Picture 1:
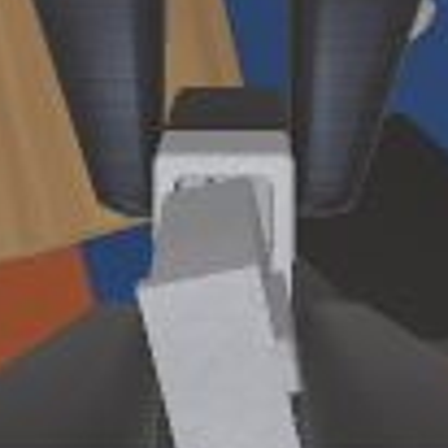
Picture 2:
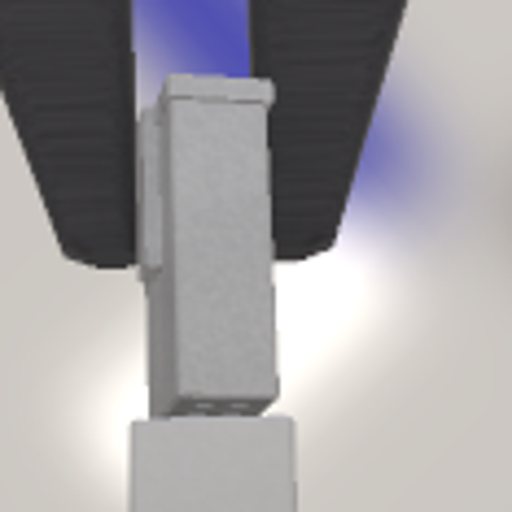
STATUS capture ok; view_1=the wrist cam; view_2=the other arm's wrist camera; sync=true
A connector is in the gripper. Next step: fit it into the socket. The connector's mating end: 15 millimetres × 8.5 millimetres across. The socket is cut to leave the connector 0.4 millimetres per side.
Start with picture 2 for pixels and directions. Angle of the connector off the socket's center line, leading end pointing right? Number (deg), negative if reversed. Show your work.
Leading end at (211, 417)
20 mm back along its center line: (203, 198)
If it were straight, that would be at (206, 195)
The difference has a component of 2.8 px left
At about 11.34 px/mm, that's 2.8 / 11.34 = 0.2 mm
Its tail end leans asin(0.2 / 20) = 1° that way, so its leading end points right
Final answer: 1
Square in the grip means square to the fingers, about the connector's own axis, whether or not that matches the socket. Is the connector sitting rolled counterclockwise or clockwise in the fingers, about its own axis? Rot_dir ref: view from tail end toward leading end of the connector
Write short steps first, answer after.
Across its leading end, its midline runs from (162, 417) to (259, 418)
Square in the fingers, that would run from (161, 419) to (261, 415)
So it's rolled about 12° counterclockwise
Final answer: counterclockwise
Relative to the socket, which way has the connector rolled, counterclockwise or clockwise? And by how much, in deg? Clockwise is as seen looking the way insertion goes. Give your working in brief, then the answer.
Across its leading end, its midline runs from (162, 417) to (259, 418)
Matched to the socket, that would run from (161, 419) to (261, 415)
So it's rolled about 12° counterclockwise
Final answer: 12° counterclockwise
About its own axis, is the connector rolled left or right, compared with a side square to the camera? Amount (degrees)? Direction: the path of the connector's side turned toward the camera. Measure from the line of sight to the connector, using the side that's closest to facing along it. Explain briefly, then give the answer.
Across its leading end, its midline runs from (162, 417) to (259, 418)
Square to the camera, that would run from (161, 419) to (261, 415)
So it's rolled about 13° right
Final answer: 13° right
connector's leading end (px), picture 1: (223, 259)
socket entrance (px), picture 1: (223, 255)
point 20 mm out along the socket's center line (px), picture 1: (219, 325)
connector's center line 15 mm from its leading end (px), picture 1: (222, 317)
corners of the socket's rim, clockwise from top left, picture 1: (174, 174), (273, 174), (272, 335), (175, 334)
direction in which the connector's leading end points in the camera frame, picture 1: [0.01, -0.24, 0.97]
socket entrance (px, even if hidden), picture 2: (211, 435)
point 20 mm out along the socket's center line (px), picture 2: (206, 212)
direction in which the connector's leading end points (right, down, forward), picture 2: [0.03, 0.97, -0.24]
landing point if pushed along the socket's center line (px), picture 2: (211, 435)
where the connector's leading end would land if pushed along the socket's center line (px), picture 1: (223, 254)
